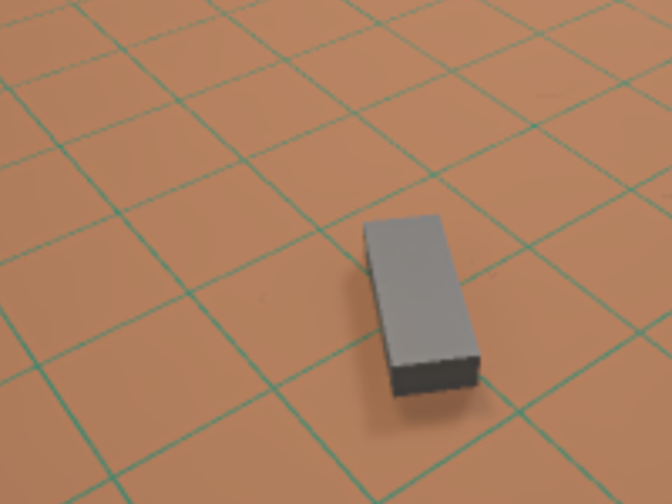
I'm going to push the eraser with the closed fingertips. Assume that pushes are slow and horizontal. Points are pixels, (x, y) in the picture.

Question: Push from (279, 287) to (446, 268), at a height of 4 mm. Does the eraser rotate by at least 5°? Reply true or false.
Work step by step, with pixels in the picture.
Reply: In the picture, it goes mostly right.
The center of mass is at (417, 300).
The push's line passes above the center of mass.
Pushing right, above the center of mass, turns it clockwise.
Answer: true
